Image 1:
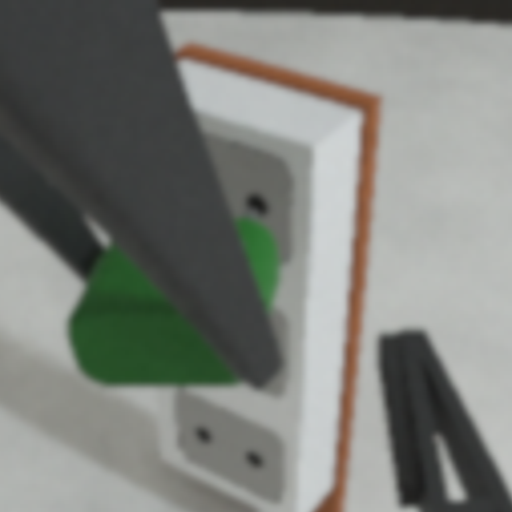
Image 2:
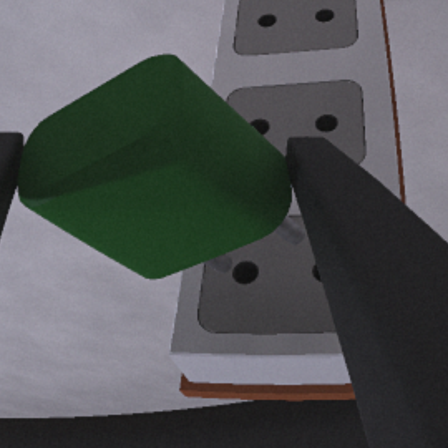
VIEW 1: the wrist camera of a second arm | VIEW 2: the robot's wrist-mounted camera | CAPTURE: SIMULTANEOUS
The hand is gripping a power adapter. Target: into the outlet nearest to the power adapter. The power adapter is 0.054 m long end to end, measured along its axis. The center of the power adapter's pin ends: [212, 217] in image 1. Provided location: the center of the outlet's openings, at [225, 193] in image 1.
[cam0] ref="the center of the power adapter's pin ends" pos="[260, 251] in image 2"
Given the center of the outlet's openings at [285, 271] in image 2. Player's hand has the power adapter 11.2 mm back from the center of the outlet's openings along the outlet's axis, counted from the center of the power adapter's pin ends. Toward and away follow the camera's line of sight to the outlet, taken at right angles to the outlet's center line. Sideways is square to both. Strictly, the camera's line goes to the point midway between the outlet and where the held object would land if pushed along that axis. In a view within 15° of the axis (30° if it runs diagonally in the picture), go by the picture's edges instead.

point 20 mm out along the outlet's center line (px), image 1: [177, 231]
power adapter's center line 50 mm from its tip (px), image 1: [162, 338]
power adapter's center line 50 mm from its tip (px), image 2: [105, 139]
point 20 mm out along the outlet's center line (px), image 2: [273, 229]
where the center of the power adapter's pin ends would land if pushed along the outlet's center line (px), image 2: [268, 274]
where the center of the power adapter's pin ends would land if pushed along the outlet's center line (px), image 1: [238, 196]
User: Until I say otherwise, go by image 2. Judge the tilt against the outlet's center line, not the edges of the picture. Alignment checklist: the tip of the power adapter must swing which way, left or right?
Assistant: left
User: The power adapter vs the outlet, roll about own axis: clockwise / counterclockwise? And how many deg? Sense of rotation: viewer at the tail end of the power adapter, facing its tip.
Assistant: counterclockwise, 10°
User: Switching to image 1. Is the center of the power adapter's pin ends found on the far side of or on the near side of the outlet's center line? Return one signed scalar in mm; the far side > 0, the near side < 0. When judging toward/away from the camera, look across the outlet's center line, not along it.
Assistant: -3.1
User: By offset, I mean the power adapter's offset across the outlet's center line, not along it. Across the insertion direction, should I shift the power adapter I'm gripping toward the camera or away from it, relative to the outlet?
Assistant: I should shift it away from the camera.
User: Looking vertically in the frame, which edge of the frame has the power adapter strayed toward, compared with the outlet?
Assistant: The bottom edge
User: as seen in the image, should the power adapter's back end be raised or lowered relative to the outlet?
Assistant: it should be raised.
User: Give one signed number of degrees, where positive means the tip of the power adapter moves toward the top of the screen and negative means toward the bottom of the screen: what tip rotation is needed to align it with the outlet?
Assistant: -15
